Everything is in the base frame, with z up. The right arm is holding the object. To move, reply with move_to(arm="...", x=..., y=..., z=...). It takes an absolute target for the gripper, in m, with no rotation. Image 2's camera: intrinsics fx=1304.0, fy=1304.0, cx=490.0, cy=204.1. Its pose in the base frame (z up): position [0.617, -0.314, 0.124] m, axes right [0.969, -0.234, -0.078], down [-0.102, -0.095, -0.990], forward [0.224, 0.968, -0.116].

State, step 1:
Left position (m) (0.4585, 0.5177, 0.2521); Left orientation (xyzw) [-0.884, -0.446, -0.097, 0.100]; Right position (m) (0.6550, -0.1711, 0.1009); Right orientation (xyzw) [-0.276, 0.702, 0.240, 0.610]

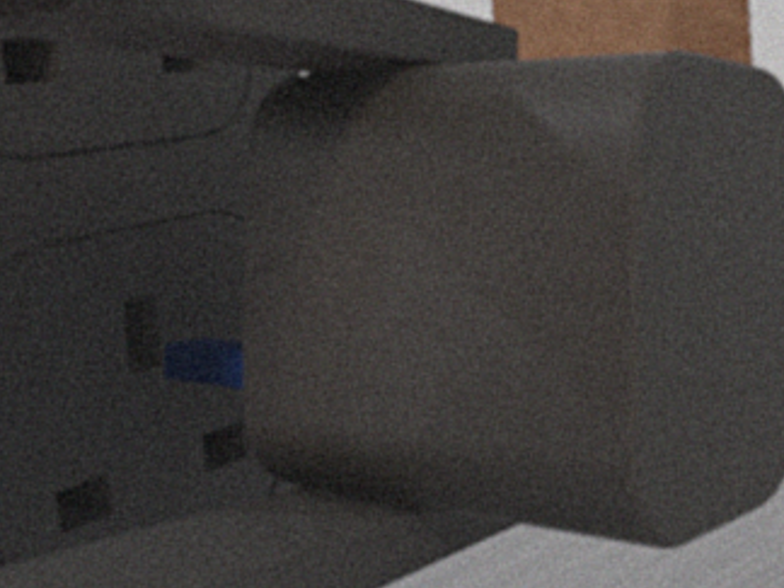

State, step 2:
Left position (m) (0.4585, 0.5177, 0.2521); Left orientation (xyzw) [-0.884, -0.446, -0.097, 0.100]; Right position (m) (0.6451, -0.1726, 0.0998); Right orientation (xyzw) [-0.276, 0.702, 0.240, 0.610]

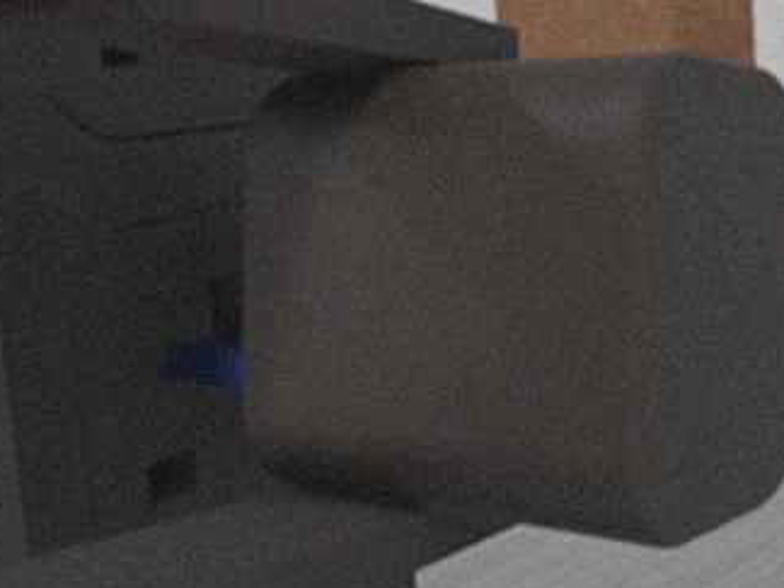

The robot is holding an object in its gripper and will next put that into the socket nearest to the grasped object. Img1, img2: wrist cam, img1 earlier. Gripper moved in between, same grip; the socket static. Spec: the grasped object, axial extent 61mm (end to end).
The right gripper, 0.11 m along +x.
move_to(arm="right", x=0.7551, y=-0.1726, z=0.0998)

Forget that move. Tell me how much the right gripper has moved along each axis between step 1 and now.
(-0.0099, -0.0015, -0.0011)

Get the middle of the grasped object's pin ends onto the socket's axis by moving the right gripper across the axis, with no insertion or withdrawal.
move_to(arm="right", x=0.6443, y=-0.1733, z=0.0871)

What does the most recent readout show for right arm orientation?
[-0.276, 0.702, 0.240, 0.610]
